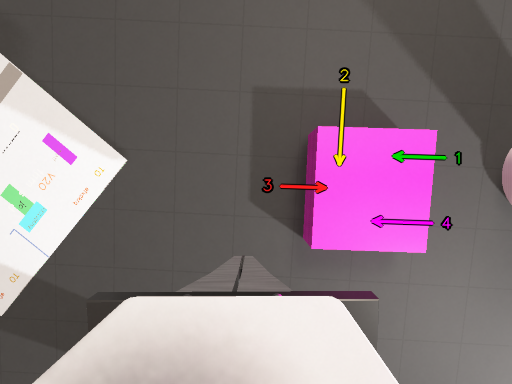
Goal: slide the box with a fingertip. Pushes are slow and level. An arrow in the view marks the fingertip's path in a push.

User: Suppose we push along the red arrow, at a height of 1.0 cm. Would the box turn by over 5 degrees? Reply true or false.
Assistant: false

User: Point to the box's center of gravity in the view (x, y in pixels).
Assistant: [363, 189]
